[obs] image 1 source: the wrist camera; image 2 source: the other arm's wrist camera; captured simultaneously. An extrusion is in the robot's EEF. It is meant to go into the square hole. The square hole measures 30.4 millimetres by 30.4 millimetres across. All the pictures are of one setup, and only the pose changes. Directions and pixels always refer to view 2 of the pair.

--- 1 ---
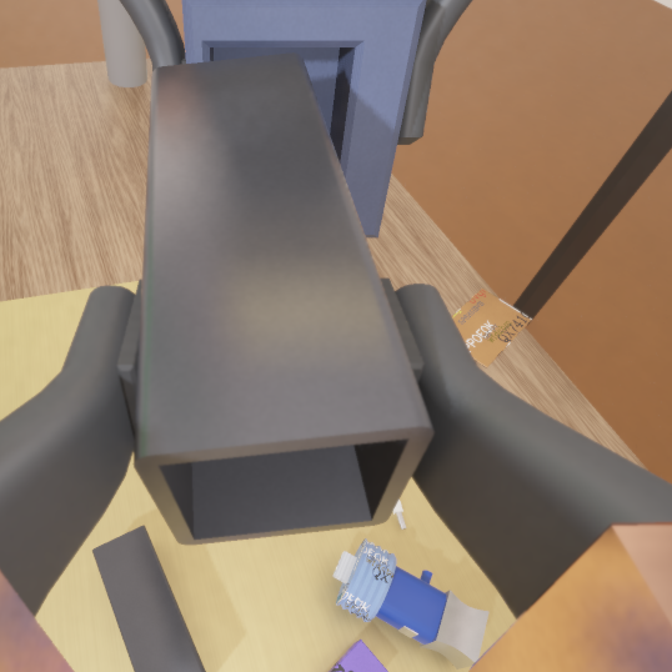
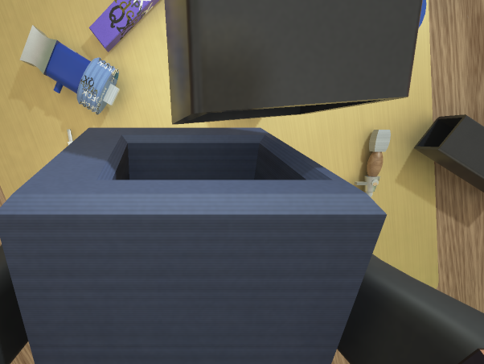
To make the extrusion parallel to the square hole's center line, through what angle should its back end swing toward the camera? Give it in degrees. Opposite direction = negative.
10
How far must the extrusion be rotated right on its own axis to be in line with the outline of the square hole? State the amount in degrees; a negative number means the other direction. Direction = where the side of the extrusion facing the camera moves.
-4
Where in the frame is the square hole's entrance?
(201, 151)

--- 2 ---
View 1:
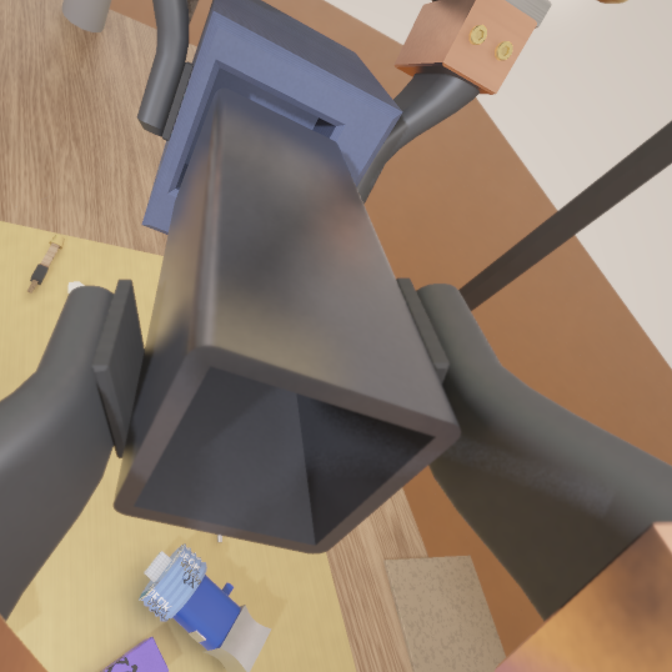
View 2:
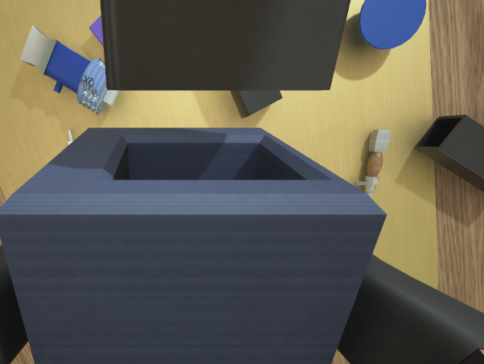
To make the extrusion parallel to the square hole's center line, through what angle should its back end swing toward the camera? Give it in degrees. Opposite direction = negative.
0
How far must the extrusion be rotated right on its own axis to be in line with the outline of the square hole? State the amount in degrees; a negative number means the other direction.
0
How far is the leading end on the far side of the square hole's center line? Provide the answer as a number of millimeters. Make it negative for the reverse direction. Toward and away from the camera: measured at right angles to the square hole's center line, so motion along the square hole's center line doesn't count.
-0.1
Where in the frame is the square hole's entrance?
(201, 151)

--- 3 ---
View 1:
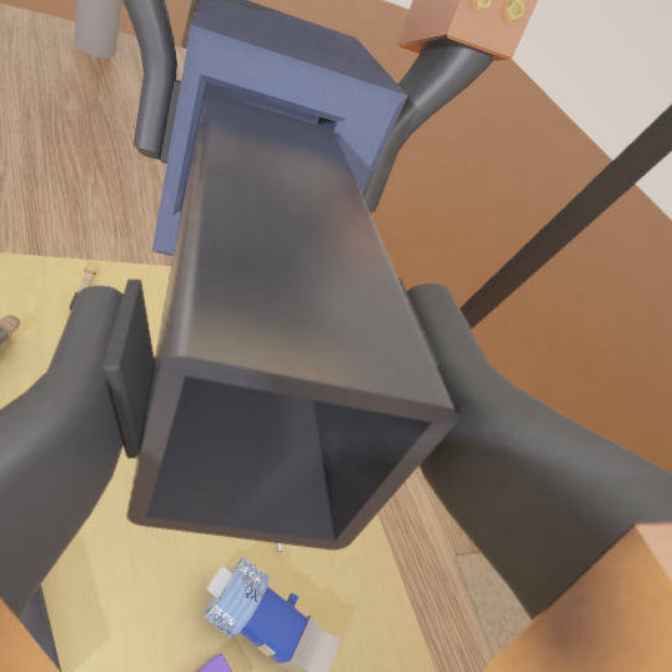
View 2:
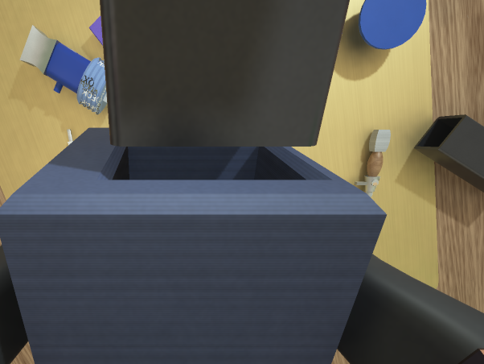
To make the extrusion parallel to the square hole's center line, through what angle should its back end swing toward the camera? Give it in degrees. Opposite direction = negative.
0
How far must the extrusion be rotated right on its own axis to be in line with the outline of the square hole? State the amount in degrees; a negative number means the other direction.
0
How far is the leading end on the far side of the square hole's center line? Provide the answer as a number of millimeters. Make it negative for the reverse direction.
0.0
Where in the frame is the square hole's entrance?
(201, 151)

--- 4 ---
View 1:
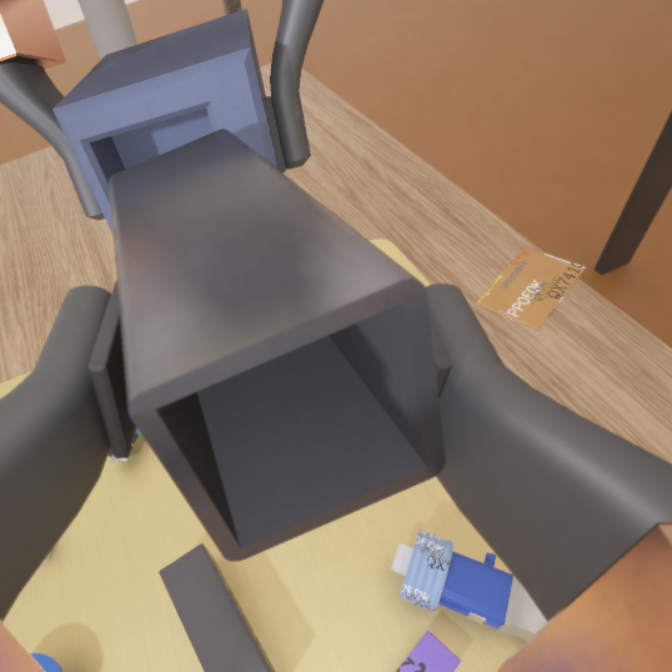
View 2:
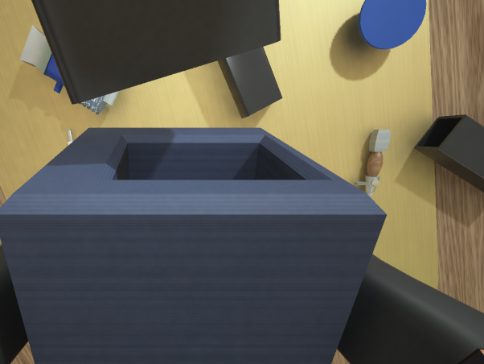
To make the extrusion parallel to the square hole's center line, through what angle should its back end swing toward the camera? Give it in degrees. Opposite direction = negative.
-5
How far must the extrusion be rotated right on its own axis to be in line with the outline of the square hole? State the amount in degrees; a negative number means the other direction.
-3
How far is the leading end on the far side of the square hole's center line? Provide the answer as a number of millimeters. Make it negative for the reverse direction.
2.1
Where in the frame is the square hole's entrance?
(201, 151)

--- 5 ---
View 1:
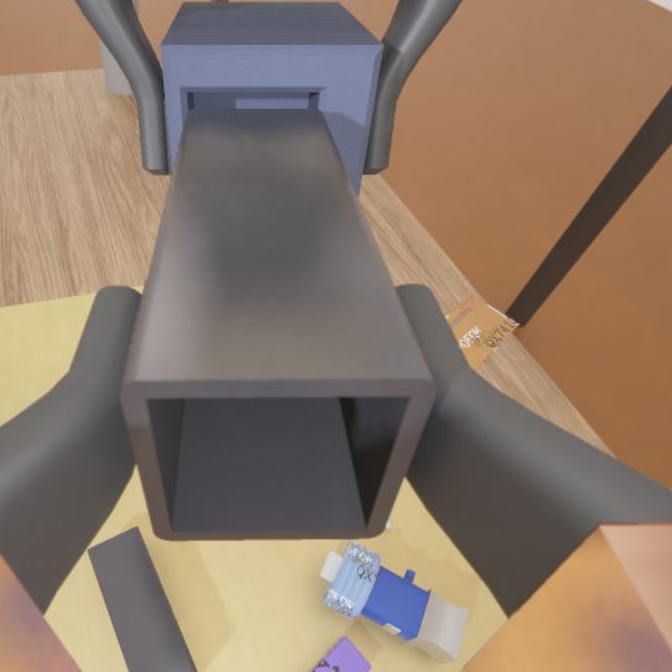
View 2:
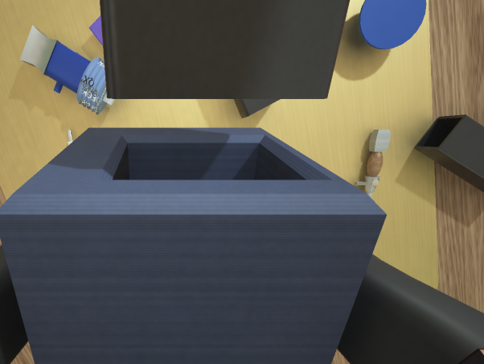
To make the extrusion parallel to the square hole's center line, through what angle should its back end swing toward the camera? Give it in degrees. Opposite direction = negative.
0
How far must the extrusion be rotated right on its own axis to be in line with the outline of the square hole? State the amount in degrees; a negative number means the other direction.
0
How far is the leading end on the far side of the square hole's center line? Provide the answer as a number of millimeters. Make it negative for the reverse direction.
0.0
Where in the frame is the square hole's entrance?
(201, 151)

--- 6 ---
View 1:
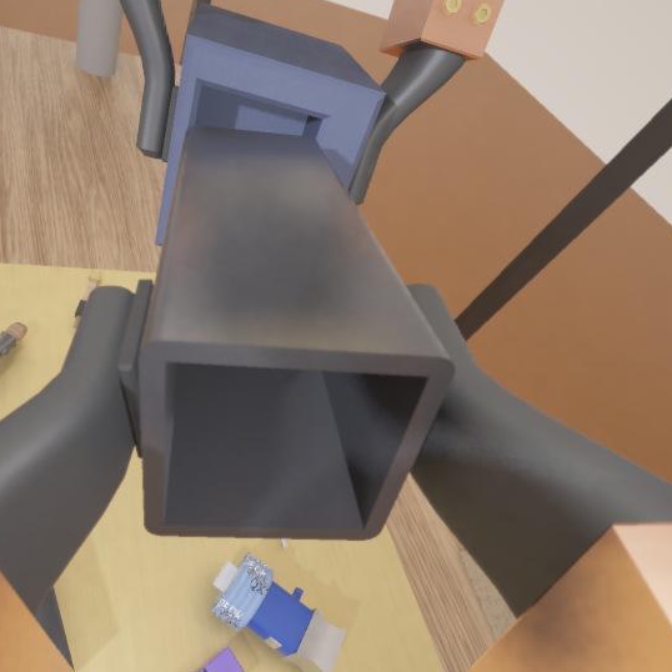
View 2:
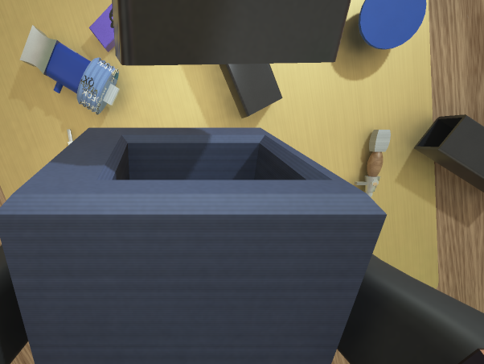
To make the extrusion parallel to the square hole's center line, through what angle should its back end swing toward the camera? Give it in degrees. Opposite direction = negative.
-4
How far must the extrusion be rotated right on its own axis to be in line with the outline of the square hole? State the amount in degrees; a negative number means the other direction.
-8
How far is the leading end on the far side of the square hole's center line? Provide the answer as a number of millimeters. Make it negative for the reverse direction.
2.1
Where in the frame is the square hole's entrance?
(201, 151)
